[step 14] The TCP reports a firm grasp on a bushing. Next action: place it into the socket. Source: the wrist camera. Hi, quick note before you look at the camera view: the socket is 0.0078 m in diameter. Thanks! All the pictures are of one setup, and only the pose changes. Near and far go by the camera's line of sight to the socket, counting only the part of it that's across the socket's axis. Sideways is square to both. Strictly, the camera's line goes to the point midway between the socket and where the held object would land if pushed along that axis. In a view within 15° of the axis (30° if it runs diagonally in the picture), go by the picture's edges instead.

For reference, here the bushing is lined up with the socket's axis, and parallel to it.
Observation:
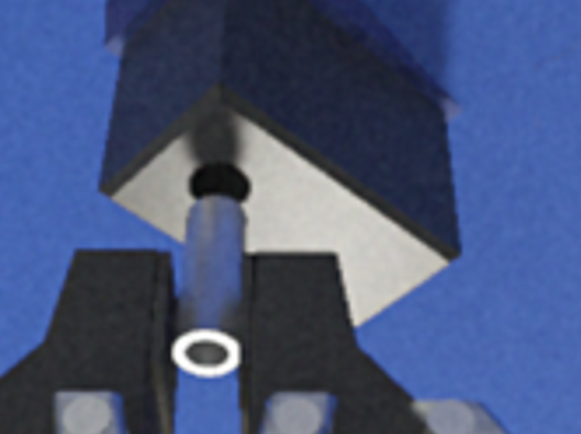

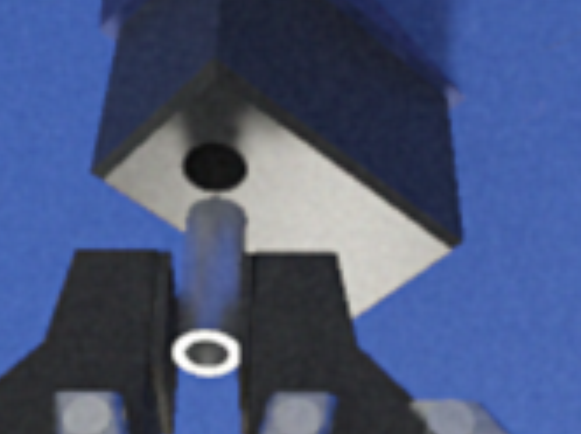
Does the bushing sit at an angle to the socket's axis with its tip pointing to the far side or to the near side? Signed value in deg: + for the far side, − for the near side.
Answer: -1

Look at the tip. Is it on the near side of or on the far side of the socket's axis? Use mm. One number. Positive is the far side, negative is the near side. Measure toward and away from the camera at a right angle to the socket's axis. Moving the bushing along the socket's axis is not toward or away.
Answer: 4.2
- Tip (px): (217, 218)
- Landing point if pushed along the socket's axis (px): (219, 194)
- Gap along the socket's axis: 4.5 mm

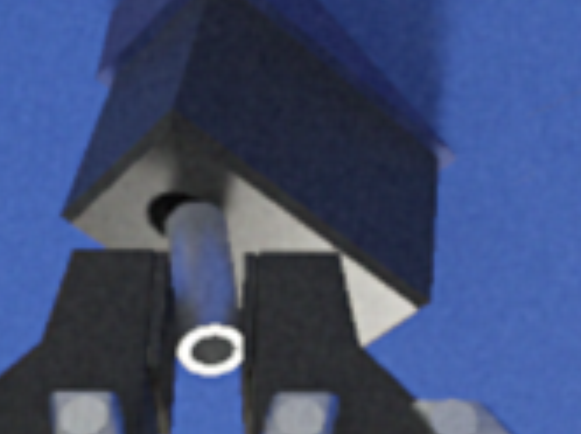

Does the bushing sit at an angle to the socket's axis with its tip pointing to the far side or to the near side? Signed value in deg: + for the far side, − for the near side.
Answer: 5

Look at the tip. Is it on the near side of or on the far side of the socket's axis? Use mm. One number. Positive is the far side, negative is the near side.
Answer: -0.9
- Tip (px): (196, 226)
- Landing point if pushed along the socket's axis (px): (199, 217)
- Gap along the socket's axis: 1.7 mm

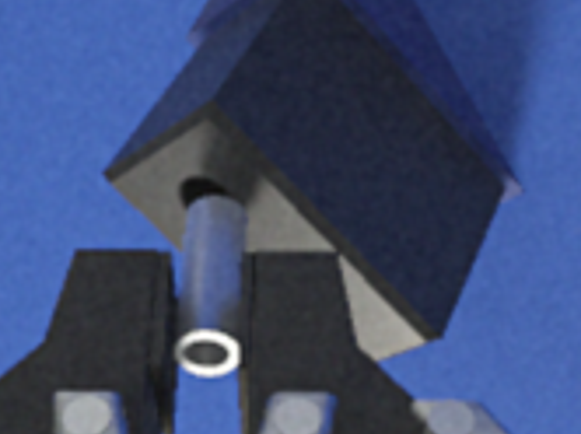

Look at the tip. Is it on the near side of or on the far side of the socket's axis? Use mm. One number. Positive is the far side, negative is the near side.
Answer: -2.1
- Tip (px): (217, 218)
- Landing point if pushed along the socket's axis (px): (227, 202)
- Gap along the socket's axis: 3.2 mm

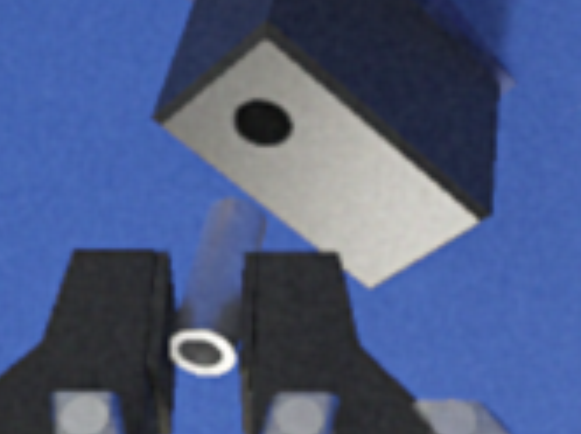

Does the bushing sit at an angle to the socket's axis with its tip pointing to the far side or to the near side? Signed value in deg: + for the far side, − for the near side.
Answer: 0

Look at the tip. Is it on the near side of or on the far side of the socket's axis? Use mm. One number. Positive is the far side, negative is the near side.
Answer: 0.1
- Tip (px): (237, 220)
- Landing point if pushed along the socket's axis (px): (263, 123)
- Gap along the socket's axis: 19.0 mm

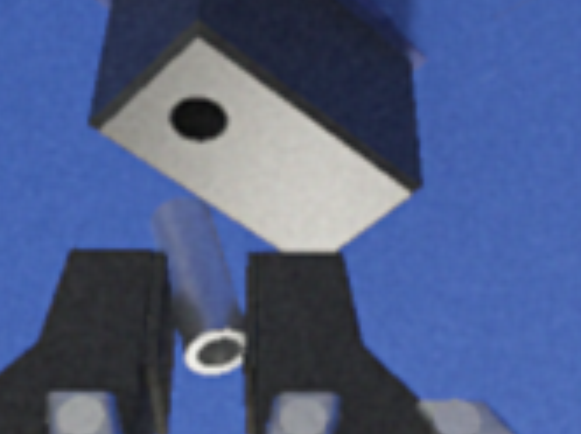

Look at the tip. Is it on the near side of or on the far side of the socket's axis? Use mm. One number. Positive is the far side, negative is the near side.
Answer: -3.8
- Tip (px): (180, 219)
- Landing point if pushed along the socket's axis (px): (193, 97)
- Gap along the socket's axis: 24.0 mm

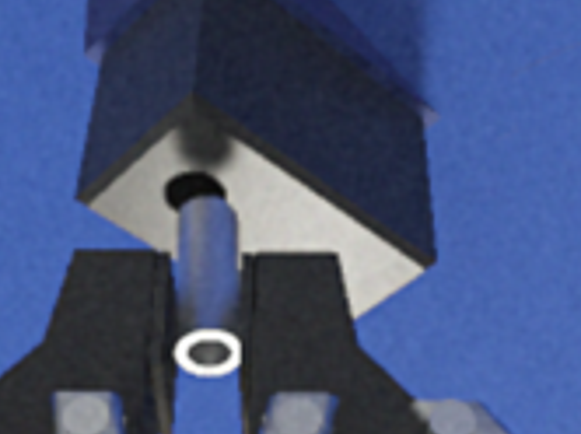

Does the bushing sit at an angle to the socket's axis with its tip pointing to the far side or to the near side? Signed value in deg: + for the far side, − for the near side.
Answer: 1

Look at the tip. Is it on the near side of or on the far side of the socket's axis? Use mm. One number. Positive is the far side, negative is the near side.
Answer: -1.7
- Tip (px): (208, 220)
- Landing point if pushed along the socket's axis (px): (210, 186)
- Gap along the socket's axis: 6.1 mm

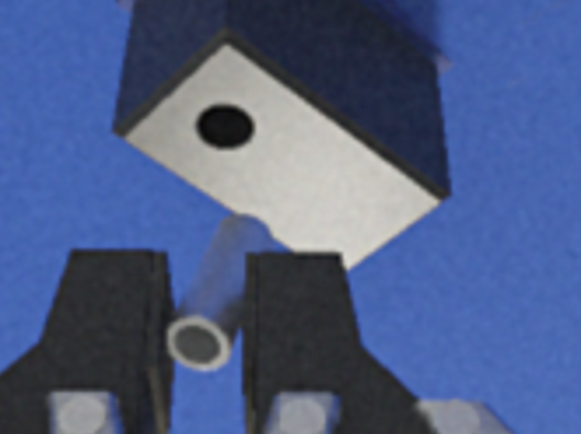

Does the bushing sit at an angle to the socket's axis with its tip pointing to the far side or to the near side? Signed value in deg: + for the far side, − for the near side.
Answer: 10

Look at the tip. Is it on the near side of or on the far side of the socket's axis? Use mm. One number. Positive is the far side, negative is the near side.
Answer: 0.2
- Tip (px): (245, 238)
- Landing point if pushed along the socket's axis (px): (250, 130)
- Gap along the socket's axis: 21.0 mm
